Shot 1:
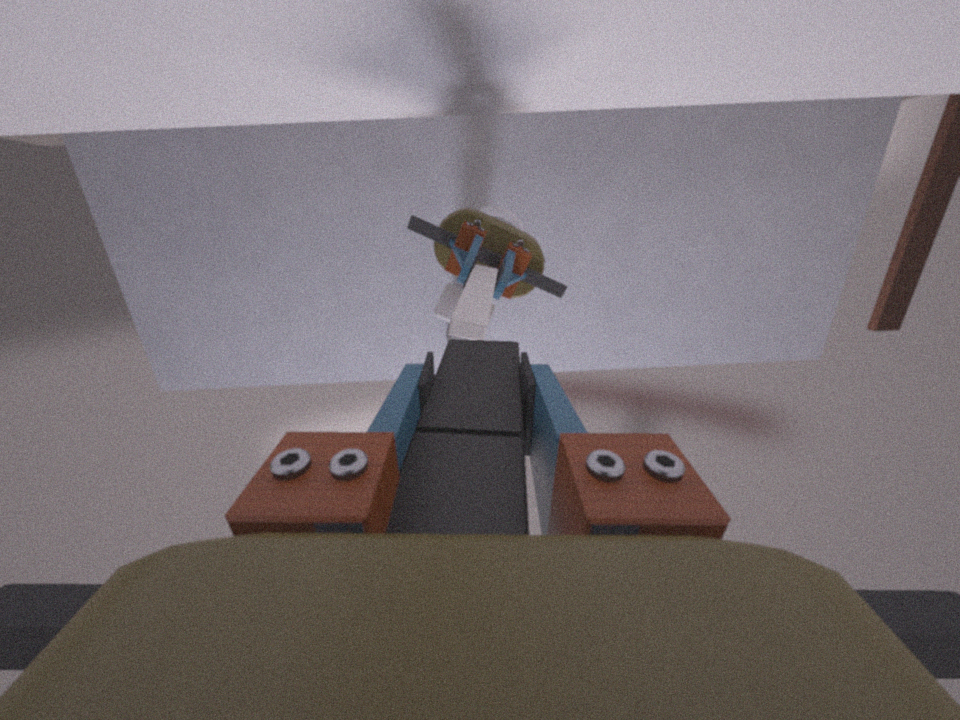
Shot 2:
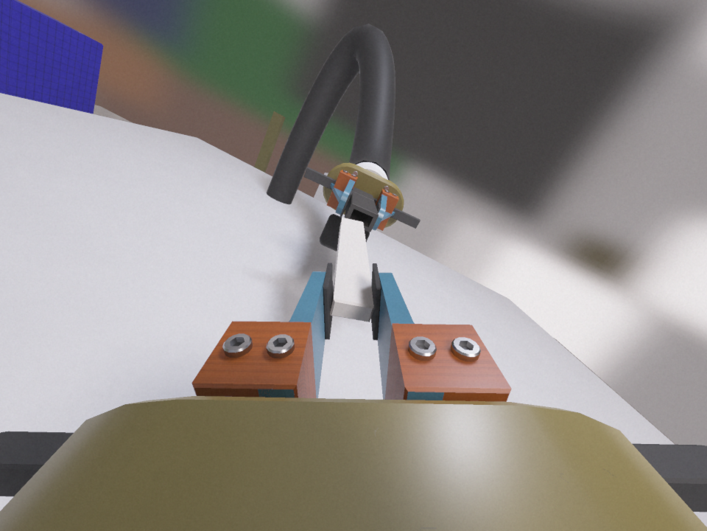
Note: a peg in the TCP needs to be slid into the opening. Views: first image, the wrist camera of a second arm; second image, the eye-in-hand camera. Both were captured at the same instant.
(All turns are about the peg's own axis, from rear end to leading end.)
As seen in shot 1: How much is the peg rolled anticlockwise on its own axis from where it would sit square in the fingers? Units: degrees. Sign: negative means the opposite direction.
+12
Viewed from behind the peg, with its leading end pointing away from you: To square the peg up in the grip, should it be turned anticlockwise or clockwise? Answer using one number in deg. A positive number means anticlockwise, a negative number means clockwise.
+12
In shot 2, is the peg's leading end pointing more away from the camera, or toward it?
Away
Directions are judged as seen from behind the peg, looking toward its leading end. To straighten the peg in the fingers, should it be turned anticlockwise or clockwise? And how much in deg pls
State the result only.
12° anticlockwise
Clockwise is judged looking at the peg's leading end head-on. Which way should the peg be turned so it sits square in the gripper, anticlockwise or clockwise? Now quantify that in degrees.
12° clockwise
